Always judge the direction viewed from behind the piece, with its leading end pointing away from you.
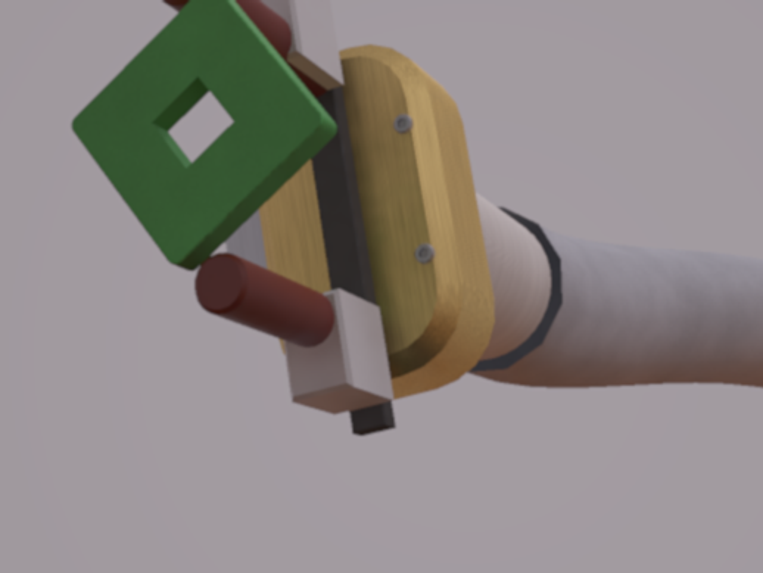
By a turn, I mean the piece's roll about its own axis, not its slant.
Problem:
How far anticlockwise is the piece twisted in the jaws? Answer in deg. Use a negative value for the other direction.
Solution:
-29
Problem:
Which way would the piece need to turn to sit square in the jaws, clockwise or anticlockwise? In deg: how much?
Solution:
29° anticlockwise
